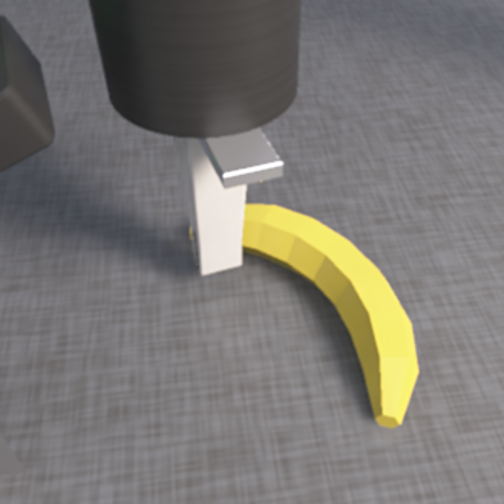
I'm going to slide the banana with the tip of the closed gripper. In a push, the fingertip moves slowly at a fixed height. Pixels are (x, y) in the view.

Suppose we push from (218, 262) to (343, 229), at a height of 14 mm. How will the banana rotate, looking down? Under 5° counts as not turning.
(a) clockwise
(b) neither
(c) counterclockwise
a

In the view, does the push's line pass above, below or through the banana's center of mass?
Above it

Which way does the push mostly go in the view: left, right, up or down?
right
